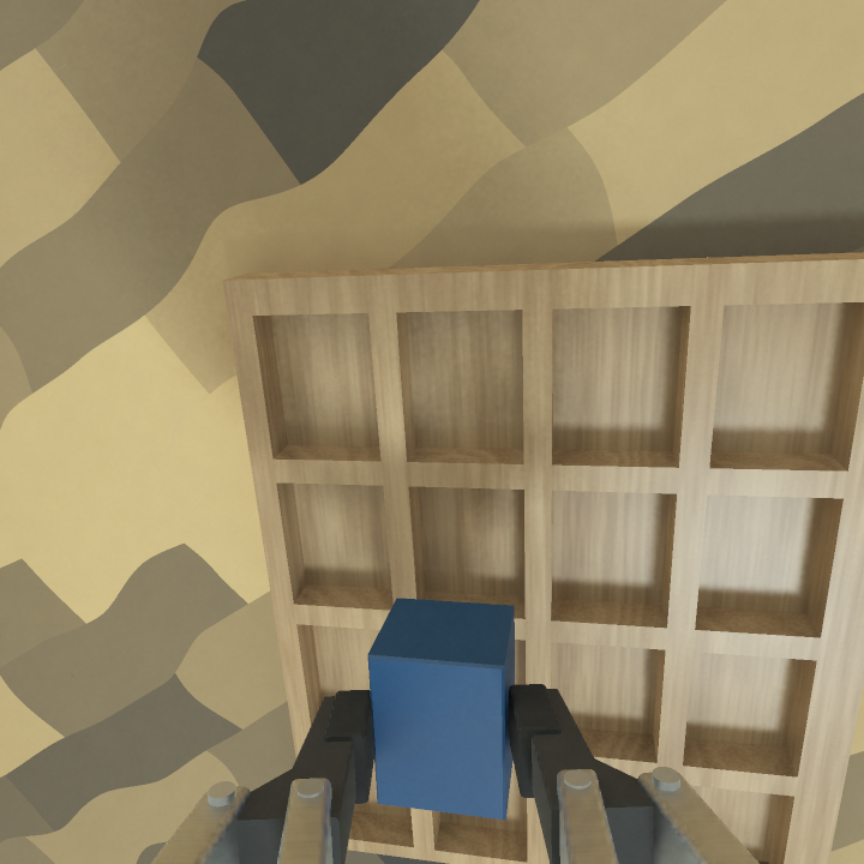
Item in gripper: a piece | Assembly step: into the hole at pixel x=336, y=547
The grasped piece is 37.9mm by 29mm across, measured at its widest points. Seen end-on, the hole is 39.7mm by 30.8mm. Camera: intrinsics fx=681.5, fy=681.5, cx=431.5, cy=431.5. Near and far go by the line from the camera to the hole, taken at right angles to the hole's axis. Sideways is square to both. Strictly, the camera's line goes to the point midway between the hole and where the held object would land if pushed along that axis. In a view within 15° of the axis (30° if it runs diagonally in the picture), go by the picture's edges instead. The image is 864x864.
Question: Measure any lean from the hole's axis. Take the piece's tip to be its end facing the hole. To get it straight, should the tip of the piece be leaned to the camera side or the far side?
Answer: Lean it 5° to the camera side.

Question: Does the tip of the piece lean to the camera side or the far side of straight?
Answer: It leans to the far side, by 5°.

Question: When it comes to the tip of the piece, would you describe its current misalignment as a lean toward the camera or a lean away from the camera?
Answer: Away

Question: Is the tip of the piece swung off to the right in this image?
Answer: Yes.

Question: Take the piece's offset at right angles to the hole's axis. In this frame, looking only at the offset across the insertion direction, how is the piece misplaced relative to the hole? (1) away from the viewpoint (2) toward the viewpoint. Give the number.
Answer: 1

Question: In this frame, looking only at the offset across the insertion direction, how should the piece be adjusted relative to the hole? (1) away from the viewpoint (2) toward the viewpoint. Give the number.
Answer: 2

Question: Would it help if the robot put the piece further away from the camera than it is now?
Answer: No

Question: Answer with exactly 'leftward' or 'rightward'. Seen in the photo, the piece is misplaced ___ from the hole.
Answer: rightward

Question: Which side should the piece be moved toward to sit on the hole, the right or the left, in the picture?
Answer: left
